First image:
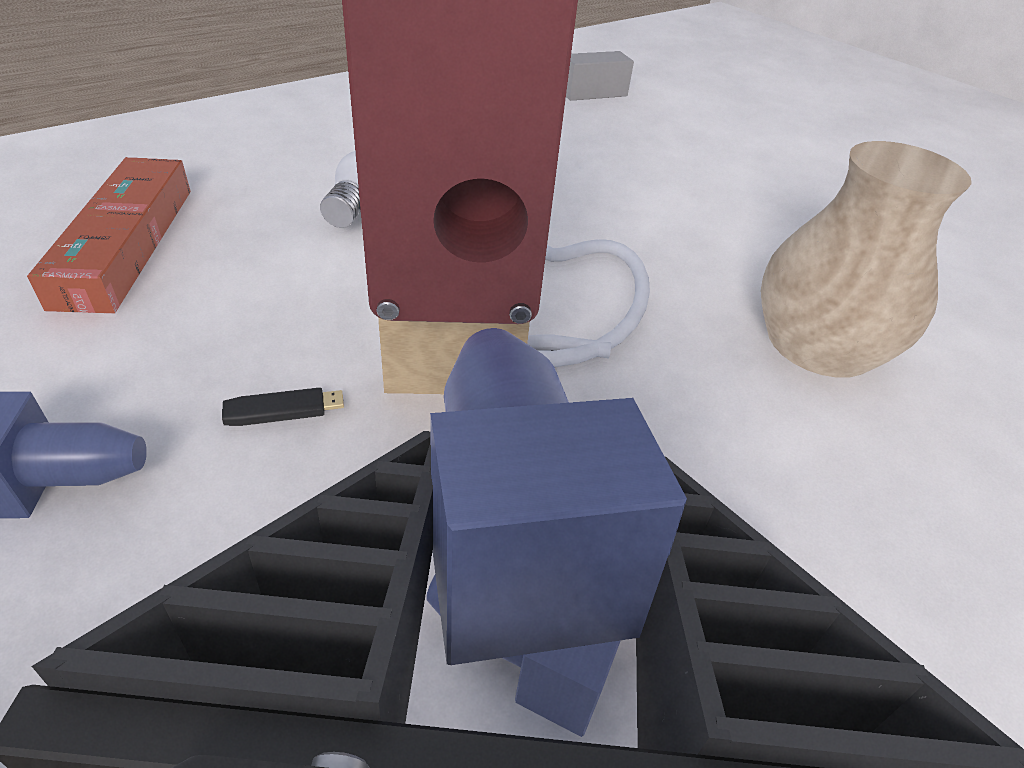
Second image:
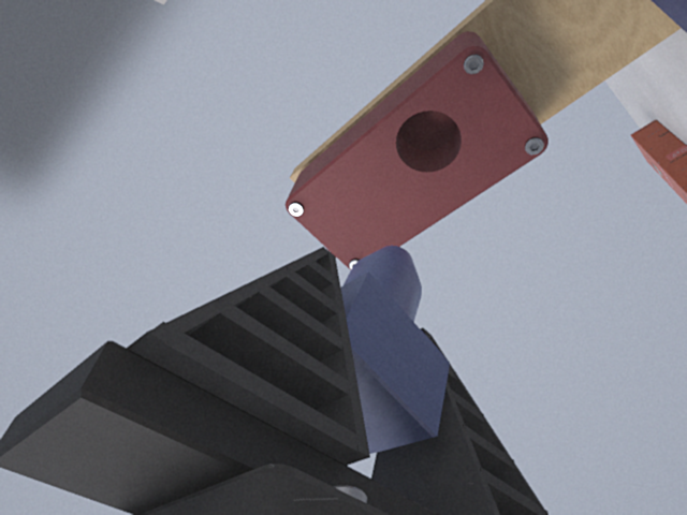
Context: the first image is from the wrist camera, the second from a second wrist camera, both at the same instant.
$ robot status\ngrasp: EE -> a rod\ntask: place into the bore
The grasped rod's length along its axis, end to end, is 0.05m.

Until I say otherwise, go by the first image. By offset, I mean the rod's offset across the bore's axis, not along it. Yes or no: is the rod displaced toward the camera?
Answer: Yes

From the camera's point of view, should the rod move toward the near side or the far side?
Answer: Toward the far side.

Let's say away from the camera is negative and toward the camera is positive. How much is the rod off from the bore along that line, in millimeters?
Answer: +12.1 mm

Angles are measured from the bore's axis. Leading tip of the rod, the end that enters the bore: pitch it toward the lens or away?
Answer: Toward the lens

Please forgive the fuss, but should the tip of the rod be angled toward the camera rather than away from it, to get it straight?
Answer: Yes

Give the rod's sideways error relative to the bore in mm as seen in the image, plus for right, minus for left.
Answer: +1.1 mm

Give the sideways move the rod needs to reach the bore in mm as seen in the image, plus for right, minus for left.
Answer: -1.1 mm

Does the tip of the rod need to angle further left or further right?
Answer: Further right
